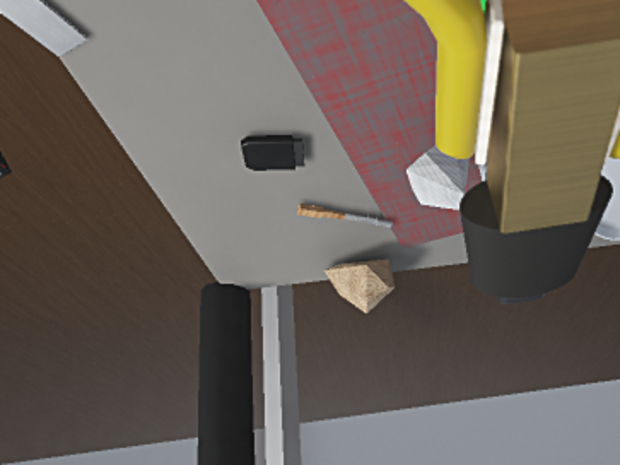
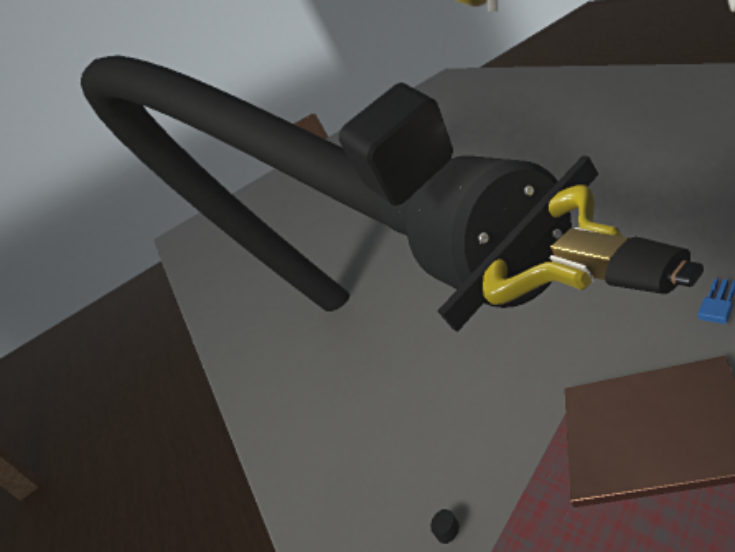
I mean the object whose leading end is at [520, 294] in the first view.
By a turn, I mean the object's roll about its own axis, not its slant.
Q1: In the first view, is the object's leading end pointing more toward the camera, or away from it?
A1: Away
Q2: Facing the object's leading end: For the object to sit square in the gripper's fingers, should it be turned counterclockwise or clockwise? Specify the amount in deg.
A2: 8 degrees counterclockwise
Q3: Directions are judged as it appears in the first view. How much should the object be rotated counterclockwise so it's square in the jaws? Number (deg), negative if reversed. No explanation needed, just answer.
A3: -8
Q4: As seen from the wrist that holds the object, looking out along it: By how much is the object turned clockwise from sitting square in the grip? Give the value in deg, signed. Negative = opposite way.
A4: -8
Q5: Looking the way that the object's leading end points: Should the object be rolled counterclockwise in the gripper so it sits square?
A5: No
